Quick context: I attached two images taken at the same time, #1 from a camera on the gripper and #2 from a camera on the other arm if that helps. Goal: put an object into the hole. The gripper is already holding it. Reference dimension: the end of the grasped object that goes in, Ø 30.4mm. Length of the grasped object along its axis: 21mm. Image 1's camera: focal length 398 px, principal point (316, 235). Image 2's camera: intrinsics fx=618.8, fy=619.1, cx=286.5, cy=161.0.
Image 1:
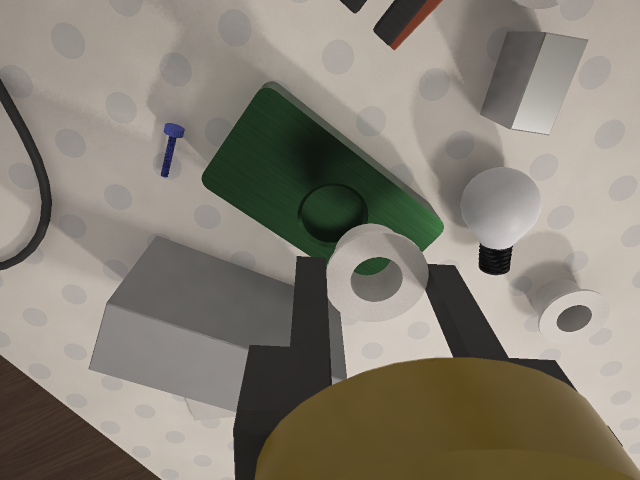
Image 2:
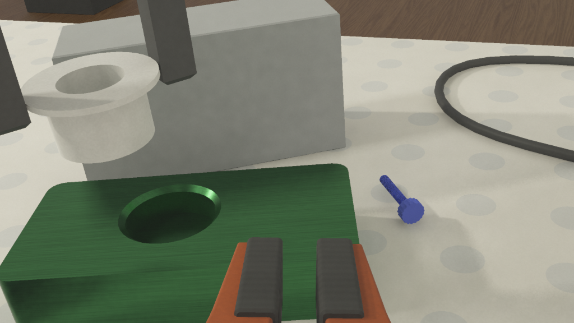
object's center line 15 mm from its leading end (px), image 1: (374, 272)
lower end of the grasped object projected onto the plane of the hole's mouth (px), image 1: (360, 221)
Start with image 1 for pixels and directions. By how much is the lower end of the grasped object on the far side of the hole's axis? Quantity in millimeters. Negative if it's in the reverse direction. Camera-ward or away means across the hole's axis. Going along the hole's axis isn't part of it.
+6
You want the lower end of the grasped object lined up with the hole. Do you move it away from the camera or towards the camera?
towards
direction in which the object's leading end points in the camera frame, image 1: [-0.04, -0.43, 0.90]
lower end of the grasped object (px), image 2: (107, 137)
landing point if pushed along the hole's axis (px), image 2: (130, 224)
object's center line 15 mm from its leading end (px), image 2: (95, 95)
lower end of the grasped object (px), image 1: (368, 255)
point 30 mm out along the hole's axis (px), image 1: (336, 245)
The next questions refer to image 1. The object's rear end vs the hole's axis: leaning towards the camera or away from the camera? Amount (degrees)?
1° towards
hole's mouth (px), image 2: (169, 211)
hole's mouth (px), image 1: (332, 216)
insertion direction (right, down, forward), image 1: [-0.01, -0.46, 0.89]
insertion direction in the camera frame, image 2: [0.09, 0.86, 0.50]
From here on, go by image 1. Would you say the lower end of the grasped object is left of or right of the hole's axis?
right
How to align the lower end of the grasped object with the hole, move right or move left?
left
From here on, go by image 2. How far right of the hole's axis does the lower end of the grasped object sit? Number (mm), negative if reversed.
-14
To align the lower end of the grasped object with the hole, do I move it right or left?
right
